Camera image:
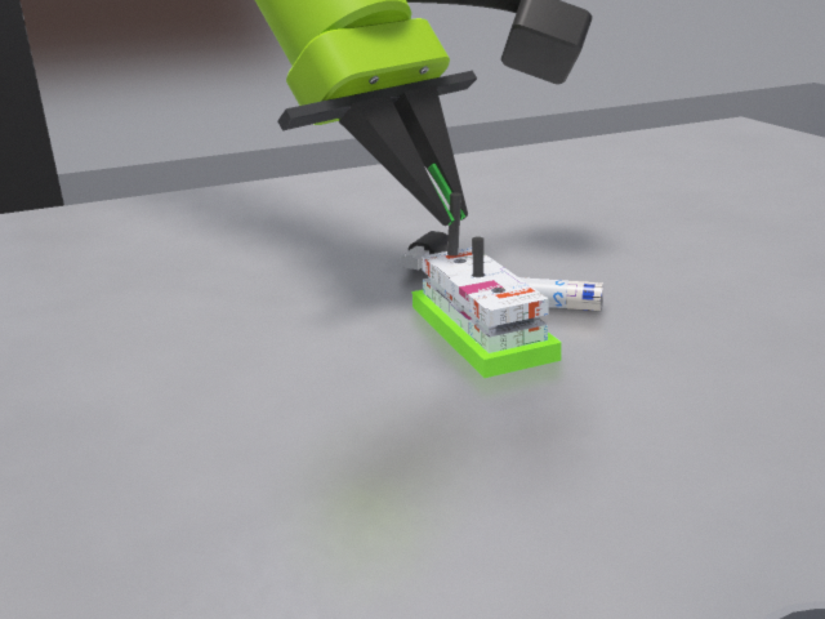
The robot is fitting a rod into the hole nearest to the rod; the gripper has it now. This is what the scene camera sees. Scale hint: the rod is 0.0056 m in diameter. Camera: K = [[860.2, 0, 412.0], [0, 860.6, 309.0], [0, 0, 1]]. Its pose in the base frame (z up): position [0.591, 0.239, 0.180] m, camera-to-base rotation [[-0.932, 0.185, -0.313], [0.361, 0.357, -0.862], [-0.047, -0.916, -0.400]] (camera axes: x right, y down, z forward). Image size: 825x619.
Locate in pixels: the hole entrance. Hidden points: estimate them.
(460, 261)

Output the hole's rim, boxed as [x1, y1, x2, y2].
[453, 258, 466, 263]

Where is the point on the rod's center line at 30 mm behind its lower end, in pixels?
(455, 196)

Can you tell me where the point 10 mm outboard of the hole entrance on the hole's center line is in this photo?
(459, 242)

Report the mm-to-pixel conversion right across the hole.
2.0

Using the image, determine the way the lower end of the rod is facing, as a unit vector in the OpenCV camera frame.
[-0.03, 0.92, 0.40]

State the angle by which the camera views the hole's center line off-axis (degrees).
69.5°

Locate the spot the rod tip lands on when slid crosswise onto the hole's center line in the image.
(459, 256)

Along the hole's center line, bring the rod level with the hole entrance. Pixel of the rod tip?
(452, 259)

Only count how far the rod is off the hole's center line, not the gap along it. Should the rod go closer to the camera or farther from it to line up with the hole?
Closer

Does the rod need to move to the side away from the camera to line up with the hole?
No

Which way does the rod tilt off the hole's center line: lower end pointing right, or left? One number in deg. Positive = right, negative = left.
-4.5

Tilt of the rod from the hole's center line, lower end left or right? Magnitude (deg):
left, 4.5°

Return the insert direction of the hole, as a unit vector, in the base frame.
[0.00, 0.00, -1.00]

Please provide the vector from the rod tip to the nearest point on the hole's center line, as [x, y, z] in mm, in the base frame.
[-2.1, 4.4, 0.0]

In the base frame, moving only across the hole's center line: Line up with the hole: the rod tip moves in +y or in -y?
+y

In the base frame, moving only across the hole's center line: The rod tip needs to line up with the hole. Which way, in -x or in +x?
-x

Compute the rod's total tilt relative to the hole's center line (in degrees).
4.5°
